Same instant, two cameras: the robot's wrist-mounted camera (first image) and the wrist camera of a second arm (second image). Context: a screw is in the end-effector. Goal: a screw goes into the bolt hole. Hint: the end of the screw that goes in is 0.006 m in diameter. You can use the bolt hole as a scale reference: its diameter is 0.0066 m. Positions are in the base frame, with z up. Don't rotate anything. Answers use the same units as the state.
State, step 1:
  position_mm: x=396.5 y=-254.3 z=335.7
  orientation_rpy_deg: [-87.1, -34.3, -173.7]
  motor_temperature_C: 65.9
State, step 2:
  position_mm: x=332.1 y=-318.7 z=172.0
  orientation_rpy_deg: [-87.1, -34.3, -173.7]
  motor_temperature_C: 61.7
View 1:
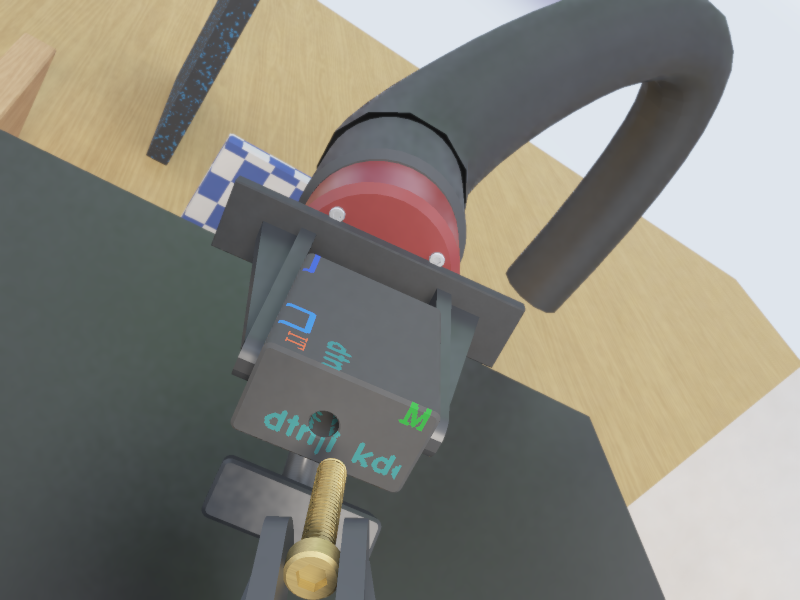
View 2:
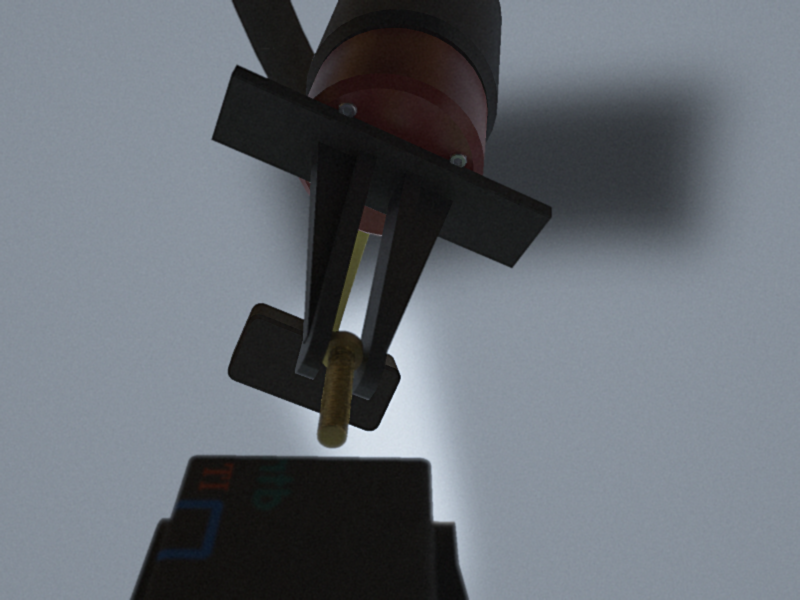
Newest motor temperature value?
61.7 C
